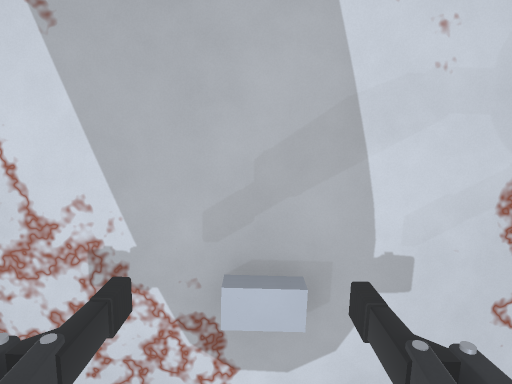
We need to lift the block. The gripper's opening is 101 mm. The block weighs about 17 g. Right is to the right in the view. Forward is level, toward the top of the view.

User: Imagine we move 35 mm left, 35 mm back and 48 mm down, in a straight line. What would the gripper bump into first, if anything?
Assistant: The block

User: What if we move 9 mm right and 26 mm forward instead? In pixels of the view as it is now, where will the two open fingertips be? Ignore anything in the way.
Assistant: (147, 239) and (371, 244)

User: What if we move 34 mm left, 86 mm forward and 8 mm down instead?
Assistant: (50, 105) and (277, 111)
